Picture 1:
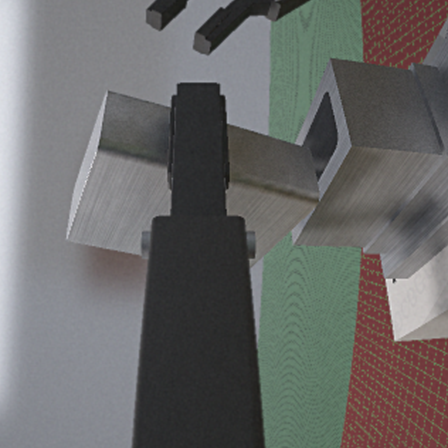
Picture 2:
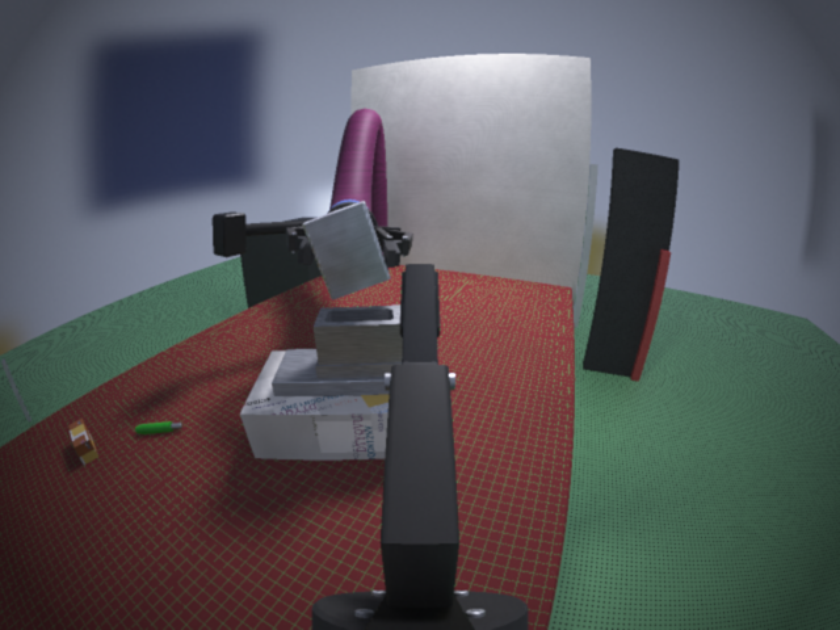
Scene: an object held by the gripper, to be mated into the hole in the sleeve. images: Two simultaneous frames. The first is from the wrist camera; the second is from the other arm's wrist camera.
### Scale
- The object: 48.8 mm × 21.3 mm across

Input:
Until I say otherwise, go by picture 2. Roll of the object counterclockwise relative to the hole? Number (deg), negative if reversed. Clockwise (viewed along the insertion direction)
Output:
5

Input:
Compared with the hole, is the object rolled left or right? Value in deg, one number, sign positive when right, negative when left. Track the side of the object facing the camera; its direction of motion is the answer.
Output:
5

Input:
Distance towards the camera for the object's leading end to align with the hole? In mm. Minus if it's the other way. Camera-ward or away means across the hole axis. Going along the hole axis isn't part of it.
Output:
23

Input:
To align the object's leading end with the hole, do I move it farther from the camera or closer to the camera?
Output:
closer

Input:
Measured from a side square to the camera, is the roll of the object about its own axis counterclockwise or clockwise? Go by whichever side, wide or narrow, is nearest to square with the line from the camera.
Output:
clockwise
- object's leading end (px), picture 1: (273, 215)
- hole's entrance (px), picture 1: (311, 159)
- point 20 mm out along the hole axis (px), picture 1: (256, 155)
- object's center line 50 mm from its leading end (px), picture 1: (123, 180)
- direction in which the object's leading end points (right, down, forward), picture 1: [0.92, 0.21, 0.32]
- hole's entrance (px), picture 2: (359, 315)
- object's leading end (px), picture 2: (360, 285)
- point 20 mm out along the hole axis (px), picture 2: (358, 289)
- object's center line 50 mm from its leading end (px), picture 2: (338, 226)
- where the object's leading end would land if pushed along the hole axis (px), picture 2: (361, 304)
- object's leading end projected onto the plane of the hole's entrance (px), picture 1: (319, 217)

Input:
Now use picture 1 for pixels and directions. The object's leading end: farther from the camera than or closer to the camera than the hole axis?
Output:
closer

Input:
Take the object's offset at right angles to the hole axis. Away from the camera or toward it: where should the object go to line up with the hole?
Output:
Away from it
